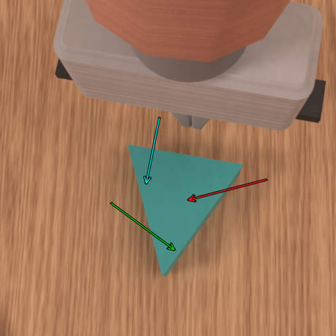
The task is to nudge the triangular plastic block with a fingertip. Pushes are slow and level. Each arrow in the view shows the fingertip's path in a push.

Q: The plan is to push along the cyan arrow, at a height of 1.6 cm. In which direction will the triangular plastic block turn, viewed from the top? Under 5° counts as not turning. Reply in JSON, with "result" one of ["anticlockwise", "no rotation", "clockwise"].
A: {"result": "anticlockwise"}

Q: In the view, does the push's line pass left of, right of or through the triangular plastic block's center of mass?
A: Left of it

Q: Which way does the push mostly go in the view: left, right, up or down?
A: down

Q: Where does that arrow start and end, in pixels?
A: From [159, 117] to [146, 183]
